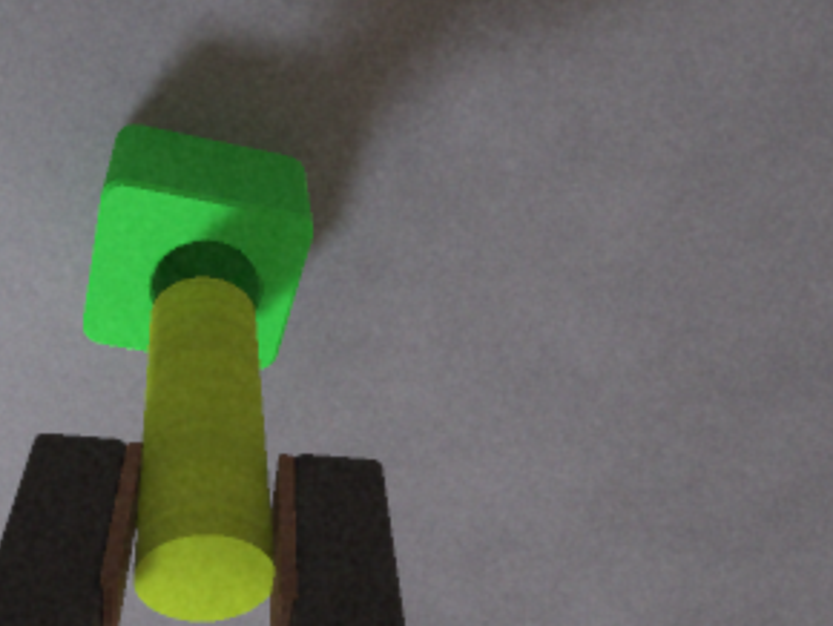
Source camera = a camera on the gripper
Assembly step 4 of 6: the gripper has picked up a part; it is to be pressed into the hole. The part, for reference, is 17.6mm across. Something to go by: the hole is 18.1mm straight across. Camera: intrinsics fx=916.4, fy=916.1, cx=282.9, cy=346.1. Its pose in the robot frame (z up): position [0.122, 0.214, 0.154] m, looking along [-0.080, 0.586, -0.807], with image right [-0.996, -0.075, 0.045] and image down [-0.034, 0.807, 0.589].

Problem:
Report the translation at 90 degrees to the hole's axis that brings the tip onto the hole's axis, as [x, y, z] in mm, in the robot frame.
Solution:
[-0.2, -3.2, 0.0]
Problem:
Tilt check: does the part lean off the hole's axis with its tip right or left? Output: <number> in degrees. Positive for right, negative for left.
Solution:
-2
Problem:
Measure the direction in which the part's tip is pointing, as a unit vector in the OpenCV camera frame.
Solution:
[-0.07, -0.64, 0.77]
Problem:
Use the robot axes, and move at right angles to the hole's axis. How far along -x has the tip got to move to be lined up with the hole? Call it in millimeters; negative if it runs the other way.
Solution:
0.2
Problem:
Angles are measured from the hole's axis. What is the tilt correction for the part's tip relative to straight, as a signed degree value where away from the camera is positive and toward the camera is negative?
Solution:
+3°
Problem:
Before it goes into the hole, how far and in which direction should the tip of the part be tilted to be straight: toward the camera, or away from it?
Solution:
3° away from the camera
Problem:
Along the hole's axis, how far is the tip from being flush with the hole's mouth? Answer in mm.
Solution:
4.8 mm
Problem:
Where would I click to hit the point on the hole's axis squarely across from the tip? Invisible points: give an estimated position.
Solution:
x=205, y=304
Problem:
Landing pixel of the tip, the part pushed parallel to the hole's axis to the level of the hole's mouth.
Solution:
x=204, y=304
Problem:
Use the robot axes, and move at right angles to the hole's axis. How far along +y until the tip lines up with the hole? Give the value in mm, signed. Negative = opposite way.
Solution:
-3.2
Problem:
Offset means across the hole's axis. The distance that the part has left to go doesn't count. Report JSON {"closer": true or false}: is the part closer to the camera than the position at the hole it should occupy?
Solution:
{"closer": false}
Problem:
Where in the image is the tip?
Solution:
x=203, y=320
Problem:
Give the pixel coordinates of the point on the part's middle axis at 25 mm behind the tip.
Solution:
x=204, y=426
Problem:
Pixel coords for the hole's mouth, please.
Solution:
x=206, y=288
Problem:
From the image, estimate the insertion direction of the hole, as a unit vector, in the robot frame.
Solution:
[0.00, 0.00, -1.00]
